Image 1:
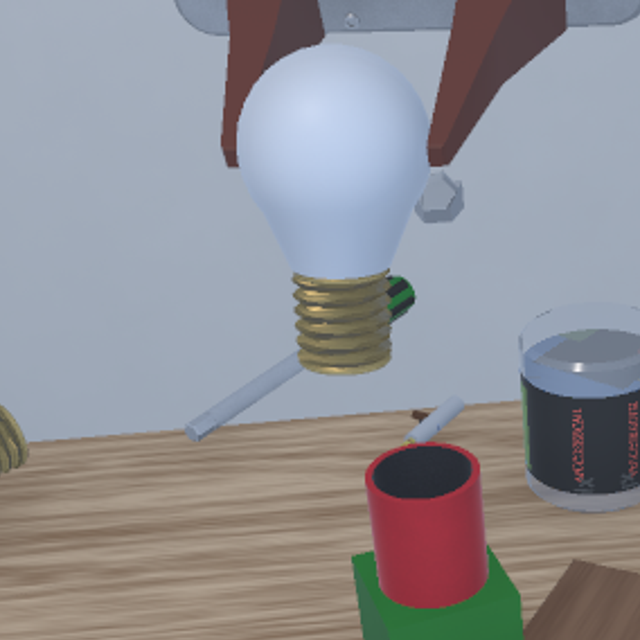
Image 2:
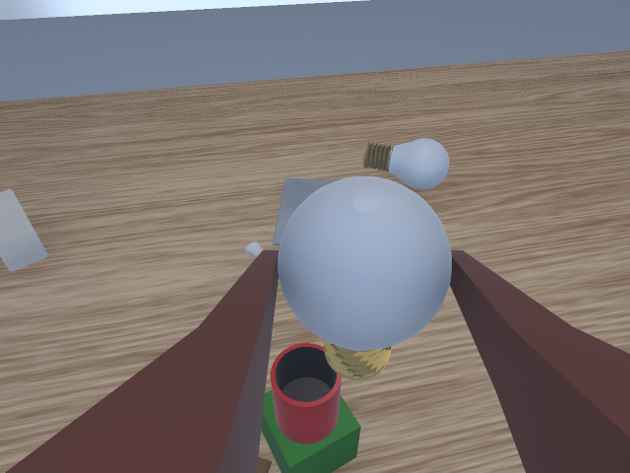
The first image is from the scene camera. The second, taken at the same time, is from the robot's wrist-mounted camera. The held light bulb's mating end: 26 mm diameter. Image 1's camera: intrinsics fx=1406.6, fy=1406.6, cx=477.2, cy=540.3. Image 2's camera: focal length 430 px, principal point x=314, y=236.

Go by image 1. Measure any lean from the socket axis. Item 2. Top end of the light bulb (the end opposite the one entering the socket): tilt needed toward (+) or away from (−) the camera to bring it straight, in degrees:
8°
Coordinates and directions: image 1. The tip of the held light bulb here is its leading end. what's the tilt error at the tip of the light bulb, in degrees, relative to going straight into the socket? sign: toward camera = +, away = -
+8°
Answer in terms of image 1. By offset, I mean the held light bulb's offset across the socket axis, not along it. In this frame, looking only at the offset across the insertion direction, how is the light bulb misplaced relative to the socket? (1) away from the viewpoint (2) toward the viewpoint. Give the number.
1
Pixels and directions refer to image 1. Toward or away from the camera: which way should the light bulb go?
Toward the camera
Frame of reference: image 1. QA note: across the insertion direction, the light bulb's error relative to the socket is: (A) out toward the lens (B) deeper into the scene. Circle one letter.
B
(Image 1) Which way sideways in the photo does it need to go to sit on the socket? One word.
right
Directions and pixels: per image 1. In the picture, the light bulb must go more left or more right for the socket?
More right
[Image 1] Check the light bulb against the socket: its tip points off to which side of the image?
Left
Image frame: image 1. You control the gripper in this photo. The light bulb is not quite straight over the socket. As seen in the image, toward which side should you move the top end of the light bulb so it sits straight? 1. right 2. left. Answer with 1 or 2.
2
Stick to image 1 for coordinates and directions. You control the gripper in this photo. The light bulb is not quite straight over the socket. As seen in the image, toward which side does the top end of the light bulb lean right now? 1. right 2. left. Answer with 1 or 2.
1
